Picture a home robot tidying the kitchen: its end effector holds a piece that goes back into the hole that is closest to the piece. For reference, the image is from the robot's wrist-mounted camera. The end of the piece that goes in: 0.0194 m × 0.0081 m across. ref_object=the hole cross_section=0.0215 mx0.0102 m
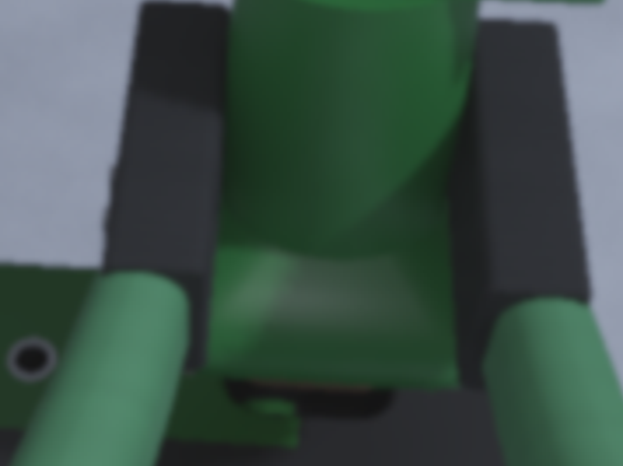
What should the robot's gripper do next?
It's lined up and straight, so slide it straight in.
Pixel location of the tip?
x=311, y=361
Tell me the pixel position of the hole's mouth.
x=308, y=377
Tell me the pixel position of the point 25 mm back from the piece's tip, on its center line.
x=325, y=242
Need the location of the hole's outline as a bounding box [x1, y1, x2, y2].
[224, 339, 393, 415]
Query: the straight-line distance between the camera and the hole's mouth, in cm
17.4 cm
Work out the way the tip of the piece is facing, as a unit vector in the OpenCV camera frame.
[-0.01, 0.63, 0.78]
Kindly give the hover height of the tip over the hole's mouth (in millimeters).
4
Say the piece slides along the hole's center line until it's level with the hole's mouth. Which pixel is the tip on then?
x=309, y=377
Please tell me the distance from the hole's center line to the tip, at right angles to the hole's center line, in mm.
0
